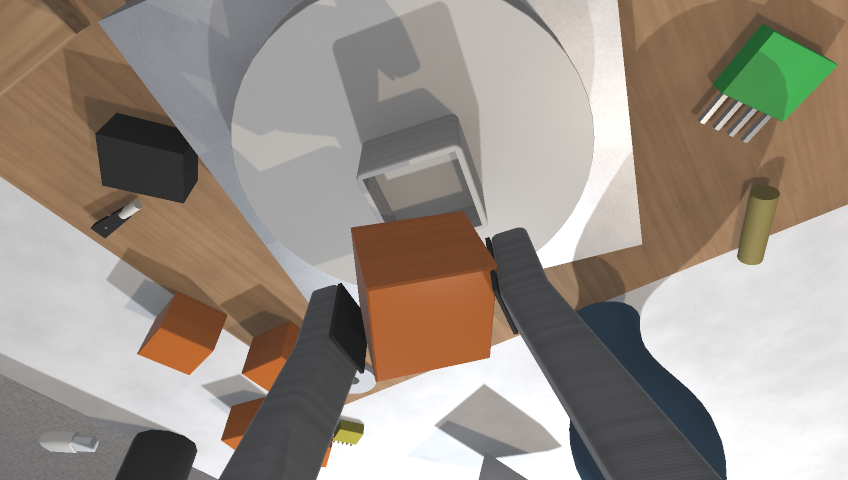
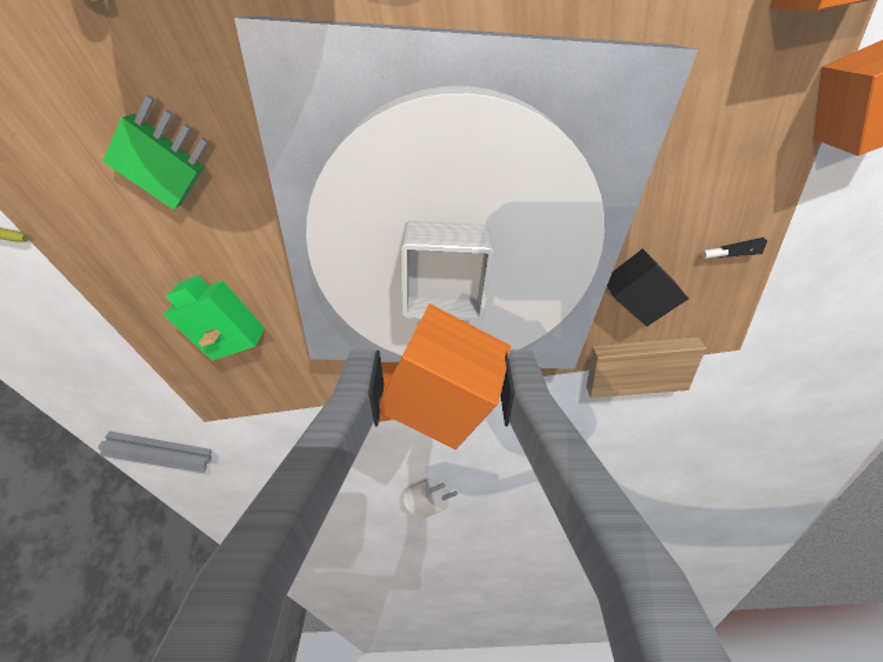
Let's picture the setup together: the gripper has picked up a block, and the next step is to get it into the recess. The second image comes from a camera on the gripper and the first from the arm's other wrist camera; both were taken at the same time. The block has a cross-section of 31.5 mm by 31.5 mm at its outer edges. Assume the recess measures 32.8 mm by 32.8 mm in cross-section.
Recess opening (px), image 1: (424, 203)
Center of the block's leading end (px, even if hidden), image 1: (409, 263)
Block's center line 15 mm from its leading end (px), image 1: (422, 296)
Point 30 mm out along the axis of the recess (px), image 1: (424, 262)
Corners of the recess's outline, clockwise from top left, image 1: (362, 179), (455, 150), (482, 225), (398, 248)
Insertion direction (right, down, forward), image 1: [0.00, -0.65, 0.76]
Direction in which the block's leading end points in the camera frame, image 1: [-0.25, -0.54, 0.81]
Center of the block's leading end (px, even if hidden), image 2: (452, 351)
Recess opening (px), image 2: (445, 285)
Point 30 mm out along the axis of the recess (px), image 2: (445, 331)
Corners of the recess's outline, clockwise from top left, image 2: (406, 249), (488, 253), (479, 317), (406, 314)
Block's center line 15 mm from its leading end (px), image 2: (441, 380)
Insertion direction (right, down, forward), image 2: [0.00, -0.65, 0.76]
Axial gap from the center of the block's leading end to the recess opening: 34.9 mm
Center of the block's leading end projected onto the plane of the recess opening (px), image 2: (451, 296)
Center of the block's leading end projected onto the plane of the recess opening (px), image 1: (411, 194)

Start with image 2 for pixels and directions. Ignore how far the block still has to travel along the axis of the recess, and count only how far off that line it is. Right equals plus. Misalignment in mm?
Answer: 2.4 mm

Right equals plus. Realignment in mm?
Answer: -2.4 mm

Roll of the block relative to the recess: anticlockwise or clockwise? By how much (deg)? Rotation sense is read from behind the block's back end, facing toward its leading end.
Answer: Clockwise, 19.7°

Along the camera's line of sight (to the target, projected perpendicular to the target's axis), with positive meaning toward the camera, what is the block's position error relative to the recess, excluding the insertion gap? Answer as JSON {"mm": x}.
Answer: {"mm": -5.5}

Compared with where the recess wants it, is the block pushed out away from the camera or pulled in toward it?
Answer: Pushed out

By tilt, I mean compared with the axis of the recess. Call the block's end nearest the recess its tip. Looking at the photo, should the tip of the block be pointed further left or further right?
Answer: It should be pointed further left.

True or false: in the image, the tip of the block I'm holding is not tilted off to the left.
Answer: True

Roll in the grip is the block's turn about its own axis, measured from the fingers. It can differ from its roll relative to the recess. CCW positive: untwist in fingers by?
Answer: +22.7°
